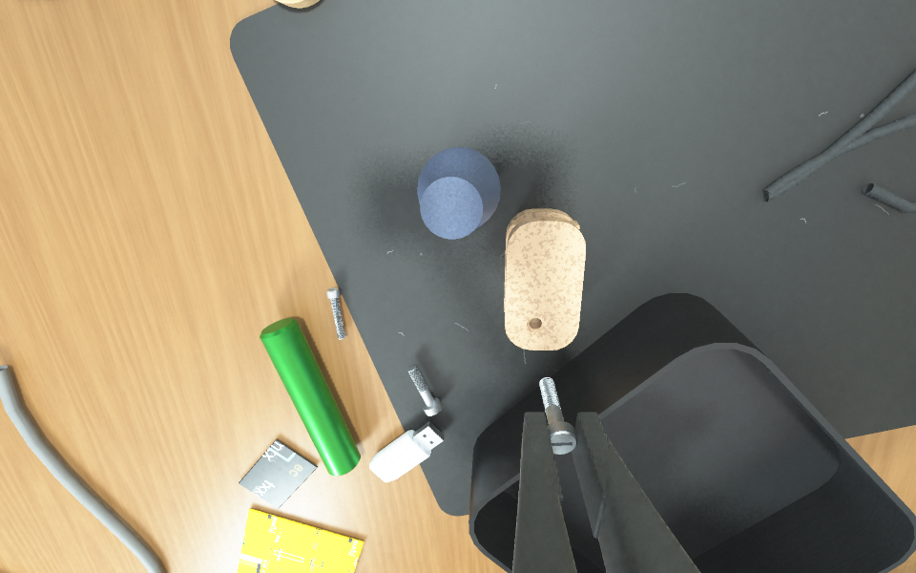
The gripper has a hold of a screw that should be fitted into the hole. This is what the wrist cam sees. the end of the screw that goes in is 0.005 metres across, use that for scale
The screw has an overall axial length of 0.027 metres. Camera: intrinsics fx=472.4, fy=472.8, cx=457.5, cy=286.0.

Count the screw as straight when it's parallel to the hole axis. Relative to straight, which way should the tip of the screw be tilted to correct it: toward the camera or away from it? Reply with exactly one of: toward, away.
away
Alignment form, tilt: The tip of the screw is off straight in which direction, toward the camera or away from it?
The tip is off straight by 9° toward the camera.
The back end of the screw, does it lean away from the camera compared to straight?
Yes
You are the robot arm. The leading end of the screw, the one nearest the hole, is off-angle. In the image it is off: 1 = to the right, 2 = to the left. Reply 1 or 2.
2
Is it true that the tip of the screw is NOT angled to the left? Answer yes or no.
no
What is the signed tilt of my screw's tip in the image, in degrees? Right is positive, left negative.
-2°
